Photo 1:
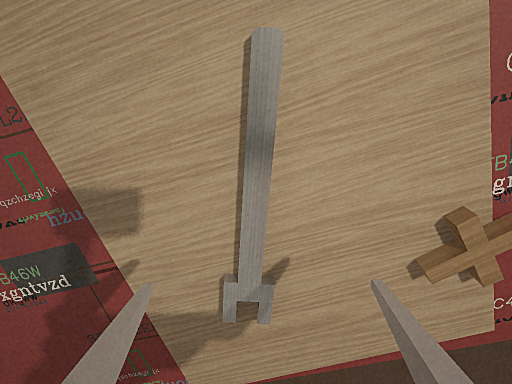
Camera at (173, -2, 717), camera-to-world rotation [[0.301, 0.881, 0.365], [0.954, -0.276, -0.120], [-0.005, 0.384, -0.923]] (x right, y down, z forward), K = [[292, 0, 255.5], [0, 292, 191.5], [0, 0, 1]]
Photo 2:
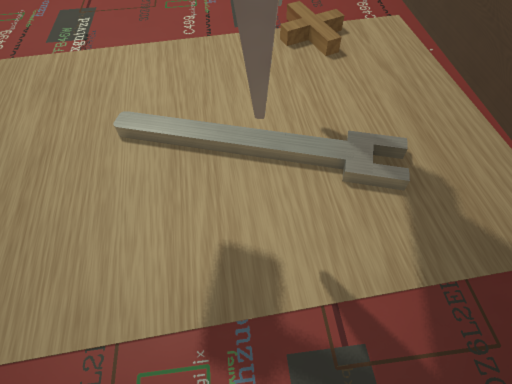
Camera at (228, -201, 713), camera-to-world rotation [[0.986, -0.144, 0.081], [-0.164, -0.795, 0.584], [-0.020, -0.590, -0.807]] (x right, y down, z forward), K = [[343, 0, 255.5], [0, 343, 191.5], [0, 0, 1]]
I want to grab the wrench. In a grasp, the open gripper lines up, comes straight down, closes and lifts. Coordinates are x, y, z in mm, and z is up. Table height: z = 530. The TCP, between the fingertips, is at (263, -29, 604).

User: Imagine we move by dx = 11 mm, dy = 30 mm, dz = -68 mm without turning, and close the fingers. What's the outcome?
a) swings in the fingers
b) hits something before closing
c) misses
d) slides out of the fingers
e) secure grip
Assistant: e

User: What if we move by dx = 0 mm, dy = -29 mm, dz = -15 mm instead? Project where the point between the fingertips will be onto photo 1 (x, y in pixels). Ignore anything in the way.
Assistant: (210, 277)

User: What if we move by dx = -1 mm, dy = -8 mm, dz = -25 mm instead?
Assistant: (247, 256)
